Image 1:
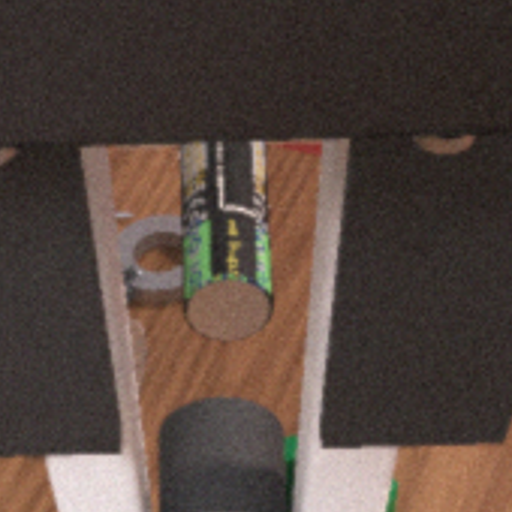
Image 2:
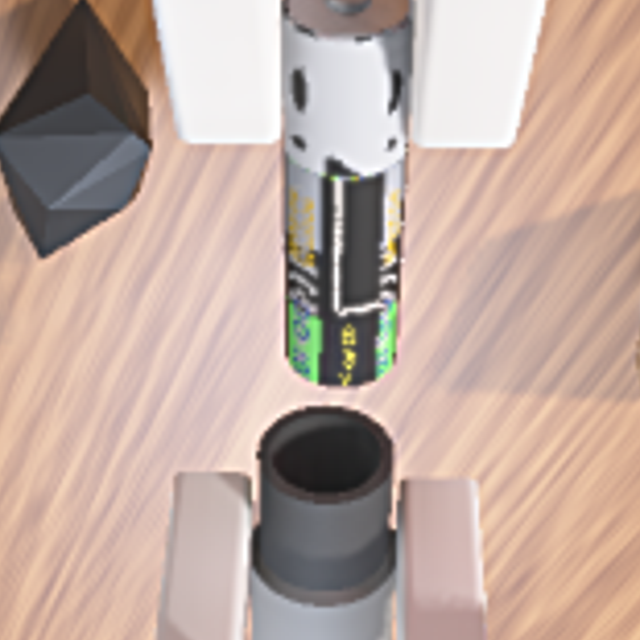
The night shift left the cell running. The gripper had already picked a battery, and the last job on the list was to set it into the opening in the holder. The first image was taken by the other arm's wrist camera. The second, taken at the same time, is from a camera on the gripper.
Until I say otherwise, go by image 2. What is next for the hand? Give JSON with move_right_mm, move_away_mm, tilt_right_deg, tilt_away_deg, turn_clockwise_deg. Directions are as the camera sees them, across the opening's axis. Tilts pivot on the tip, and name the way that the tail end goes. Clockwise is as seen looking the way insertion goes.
{"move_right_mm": -1.6, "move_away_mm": 2.4, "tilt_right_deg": 0, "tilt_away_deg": 0, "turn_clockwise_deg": 0}
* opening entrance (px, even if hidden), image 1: (220, 438)
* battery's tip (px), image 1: (228, 311)
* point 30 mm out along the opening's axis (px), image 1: (217, 279)
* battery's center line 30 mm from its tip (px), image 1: (223, 162)
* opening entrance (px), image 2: (326, 453)
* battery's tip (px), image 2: (340, 352)
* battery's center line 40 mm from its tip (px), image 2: (346, 84)
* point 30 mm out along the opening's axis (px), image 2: (330, 289)
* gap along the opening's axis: 21.5 mm
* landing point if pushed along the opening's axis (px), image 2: (337, 466)
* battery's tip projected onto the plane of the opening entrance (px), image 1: (231, 427)

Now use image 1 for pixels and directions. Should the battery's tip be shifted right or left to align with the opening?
left
